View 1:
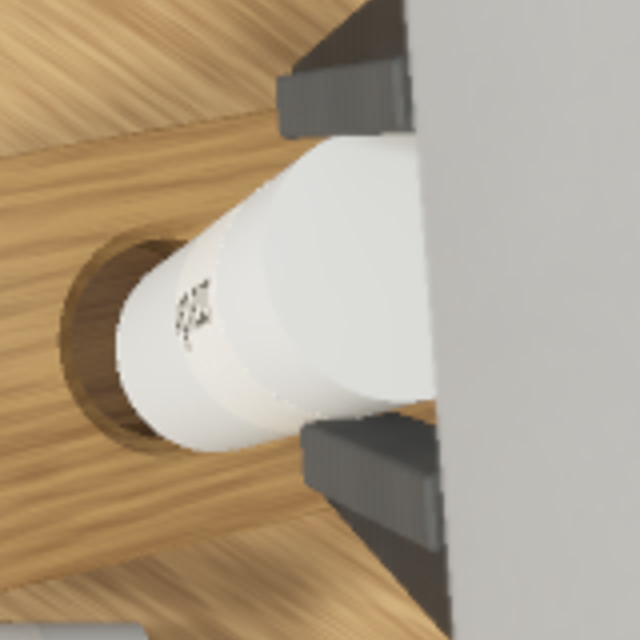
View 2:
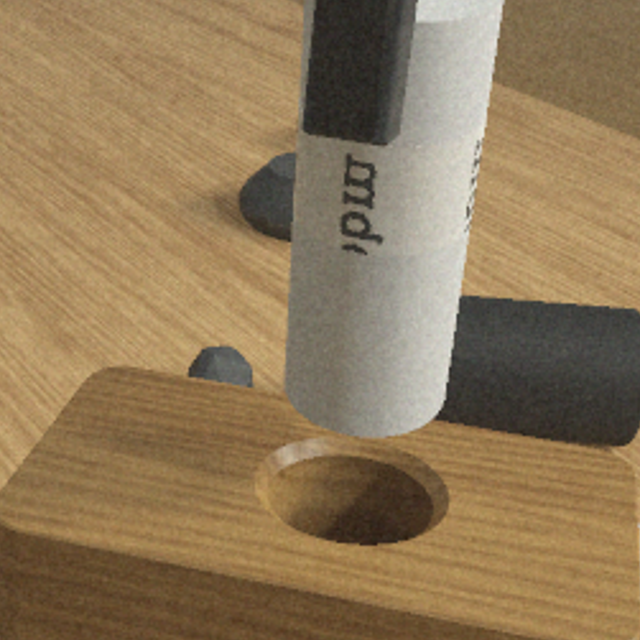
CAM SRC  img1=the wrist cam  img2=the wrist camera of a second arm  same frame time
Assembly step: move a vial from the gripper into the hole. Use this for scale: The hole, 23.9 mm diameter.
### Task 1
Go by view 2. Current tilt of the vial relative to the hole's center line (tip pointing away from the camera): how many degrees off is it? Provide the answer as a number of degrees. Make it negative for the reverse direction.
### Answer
9
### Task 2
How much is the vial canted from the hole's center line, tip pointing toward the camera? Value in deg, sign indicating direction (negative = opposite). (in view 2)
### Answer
-9
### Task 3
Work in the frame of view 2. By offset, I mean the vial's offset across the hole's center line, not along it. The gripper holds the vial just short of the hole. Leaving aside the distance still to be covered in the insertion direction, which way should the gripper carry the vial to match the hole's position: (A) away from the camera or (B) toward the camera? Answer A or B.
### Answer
B
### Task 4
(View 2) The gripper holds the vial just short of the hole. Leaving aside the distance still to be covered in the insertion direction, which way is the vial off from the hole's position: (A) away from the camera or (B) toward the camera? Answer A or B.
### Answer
A
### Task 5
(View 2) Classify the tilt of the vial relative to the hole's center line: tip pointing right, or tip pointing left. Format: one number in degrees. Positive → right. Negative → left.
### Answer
1
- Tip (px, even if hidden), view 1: (211, 350)
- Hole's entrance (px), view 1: (172, 338)
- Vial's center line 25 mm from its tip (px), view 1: (276, 318)
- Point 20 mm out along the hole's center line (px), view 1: (221, 341)
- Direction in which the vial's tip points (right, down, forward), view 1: [-0.23, 0.31, 0.92]
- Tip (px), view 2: (363, 392)
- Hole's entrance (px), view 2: (351, 487)
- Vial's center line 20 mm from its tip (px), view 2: (375, 268)
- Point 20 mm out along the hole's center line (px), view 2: (367, 363)
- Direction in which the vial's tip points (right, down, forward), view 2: [-0.02, 0.80, 0.60]
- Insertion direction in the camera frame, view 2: [-0.06, 0.87, 0.48]
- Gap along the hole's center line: 15 mm
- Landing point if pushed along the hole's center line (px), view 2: (352, 483)
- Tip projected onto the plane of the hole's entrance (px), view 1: (175, 347)
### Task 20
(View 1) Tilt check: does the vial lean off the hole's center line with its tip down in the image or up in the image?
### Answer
Down
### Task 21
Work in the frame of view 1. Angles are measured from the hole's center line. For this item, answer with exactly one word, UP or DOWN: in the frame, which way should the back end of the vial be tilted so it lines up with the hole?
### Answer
DOWN
